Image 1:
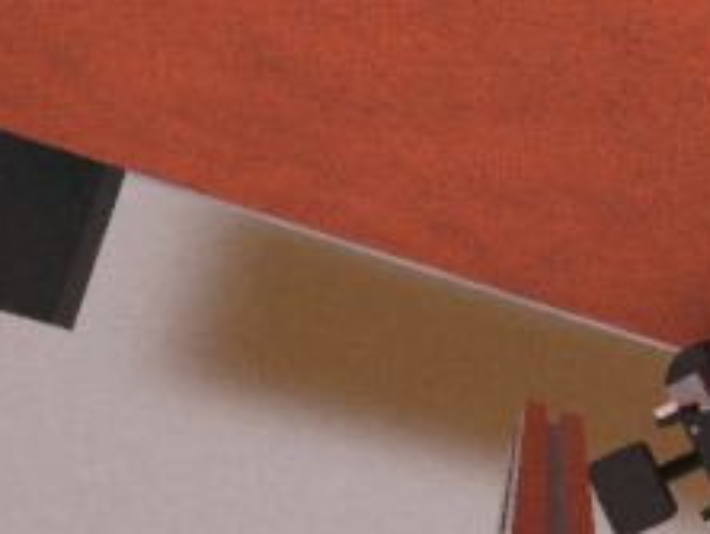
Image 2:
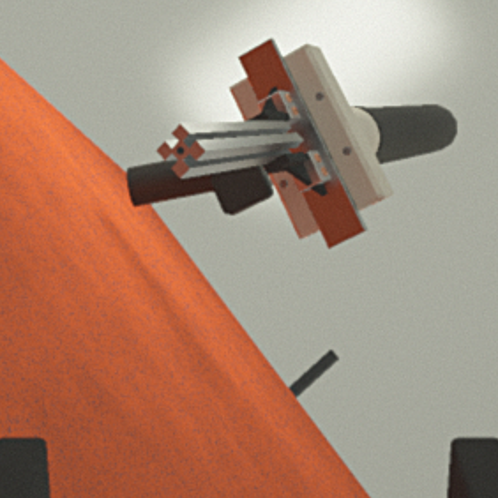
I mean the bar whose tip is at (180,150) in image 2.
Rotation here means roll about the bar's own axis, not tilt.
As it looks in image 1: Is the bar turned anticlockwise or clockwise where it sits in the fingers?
clockwise
